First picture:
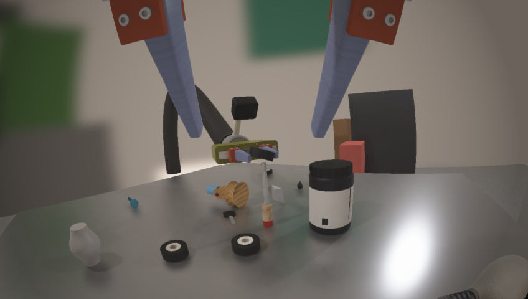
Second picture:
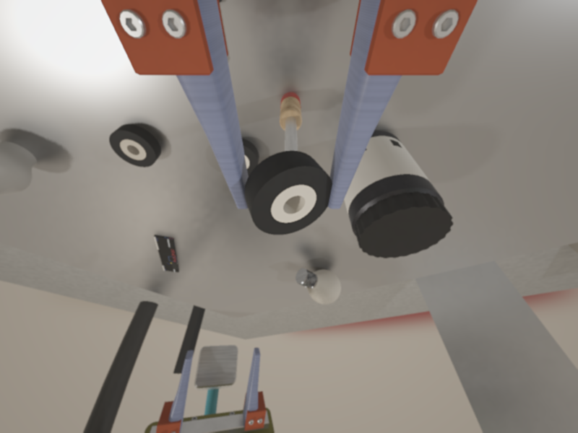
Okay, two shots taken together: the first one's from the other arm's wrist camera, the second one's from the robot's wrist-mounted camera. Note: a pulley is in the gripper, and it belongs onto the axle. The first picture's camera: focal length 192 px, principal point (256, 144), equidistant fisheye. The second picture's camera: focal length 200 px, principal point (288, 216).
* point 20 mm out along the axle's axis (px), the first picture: (262, 148)

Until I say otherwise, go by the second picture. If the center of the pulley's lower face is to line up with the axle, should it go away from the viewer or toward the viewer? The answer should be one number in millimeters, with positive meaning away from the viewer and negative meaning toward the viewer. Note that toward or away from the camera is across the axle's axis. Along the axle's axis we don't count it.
+0.8
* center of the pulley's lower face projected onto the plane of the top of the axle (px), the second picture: (283, 178)
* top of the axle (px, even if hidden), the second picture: (291, 179)

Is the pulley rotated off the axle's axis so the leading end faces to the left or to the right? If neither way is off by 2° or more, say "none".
left

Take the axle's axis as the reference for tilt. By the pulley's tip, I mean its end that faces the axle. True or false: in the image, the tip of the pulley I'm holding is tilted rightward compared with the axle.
False
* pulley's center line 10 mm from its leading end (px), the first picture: (262, 151)
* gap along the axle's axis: 6.2 mm
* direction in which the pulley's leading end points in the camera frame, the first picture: [-0.26, 0.96, -0.06]
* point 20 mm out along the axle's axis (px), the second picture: (292, 212)
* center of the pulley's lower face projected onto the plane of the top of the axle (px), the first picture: (260, 163)

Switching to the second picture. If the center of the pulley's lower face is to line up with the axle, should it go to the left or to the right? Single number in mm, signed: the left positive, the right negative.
-3.5

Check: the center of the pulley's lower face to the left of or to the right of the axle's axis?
left
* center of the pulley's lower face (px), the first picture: (260, 158)
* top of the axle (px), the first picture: (263, 162)

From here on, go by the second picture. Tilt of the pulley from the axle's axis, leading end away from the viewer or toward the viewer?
away

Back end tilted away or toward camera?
toward
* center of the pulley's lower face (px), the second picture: (283, 187)

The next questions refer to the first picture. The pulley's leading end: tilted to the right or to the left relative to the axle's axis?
left

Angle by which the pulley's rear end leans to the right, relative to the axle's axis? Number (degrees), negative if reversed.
+20

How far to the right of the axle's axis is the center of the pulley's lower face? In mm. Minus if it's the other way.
-3.6

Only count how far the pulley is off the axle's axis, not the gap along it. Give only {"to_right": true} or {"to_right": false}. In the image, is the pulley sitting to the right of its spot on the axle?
{"to_right": false}
